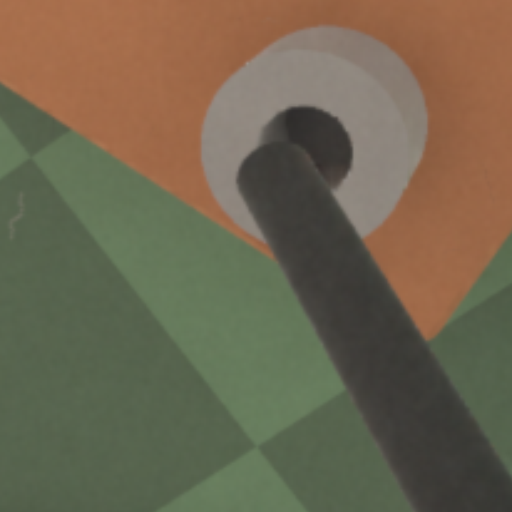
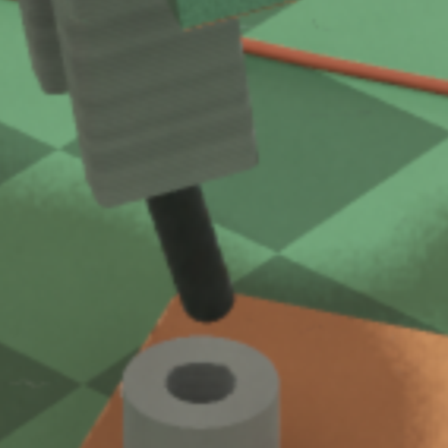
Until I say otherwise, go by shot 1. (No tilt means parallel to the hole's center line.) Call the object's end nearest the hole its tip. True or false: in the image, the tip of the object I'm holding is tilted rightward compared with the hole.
False
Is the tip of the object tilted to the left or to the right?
The tip is tilted to the left.
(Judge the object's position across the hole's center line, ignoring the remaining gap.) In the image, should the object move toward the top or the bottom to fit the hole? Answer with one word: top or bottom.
bottom
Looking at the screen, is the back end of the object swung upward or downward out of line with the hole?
downward
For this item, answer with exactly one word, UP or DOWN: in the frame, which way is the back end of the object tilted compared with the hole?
DOWN
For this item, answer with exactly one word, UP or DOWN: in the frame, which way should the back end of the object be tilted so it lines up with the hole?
UP
